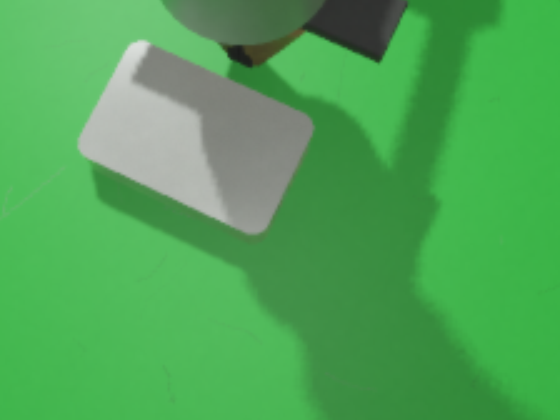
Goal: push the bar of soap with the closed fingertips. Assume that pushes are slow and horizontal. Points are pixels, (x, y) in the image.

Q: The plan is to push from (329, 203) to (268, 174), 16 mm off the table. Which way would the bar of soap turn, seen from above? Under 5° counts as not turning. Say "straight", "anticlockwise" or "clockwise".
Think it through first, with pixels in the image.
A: In the image, it goes mostly left.
The center of mass is at (197, 143).
The push's line passes through the center of mass.
Pushing left, through the center of mass, slides it with almost no turn.
Answer: straight
